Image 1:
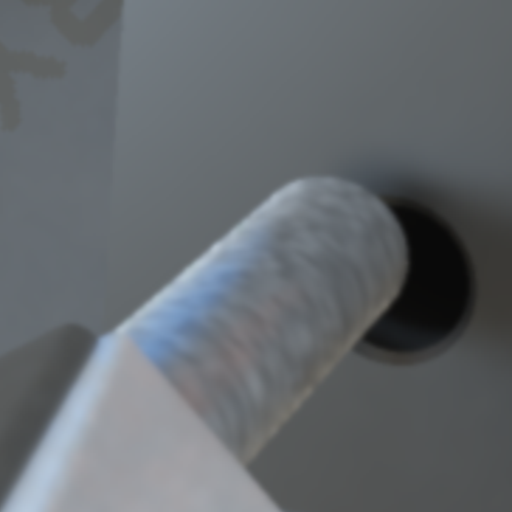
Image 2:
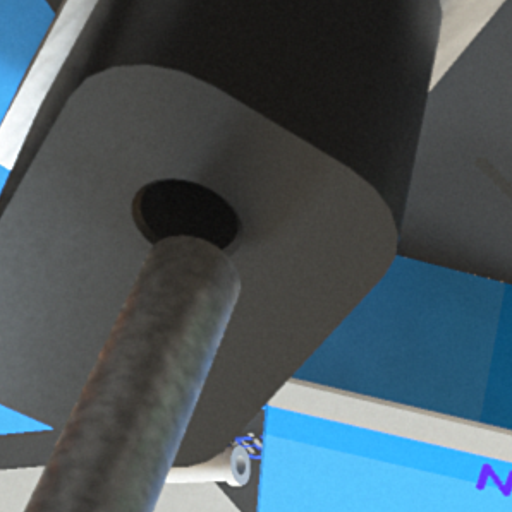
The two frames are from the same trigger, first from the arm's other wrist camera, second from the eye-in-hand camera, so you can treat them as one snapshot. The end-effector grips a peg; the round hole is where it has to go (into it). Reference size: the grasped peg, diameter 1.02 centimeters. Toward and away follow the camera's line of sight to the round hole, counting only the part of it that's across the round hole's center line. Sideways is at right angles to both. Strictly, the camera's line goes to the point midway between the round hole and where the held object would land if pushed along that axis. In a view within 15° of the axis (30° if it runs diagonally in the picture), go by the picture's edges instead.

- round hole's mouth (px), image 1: x=392, y=281
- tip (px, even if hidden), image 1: x=333, y=248
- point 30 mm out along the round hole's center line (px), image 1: x=200, y=384
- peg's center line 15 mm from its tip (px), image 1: x=258, y=323
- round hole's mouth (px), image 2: x=187, y=222
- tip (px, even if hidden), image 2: x=194, y=273
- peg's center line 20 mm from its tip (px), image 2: x=143, y=390
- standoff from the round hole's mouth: 3.9 mm
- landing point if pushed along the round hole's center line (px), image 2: x=202, y=248
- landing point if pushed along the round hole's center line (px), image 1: x=356, y=238

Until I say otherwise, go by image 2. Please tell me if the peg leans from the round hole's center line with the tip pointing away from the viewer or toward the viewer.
away

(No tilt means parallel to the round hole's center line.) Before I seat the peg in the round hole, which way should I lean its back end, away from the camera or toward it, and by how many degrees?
Away from the camera, by 7.2 degrees.

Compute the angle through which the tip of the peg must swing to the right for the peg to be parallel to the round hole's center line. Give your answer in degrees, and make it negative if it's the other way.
-3.7

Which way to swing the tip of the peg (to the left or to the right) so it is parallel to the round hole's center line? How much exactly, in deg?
left, 3.7 degrees

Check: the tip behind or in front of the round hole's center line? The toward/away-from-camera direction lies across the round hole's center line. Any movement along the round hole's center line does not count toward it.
behind
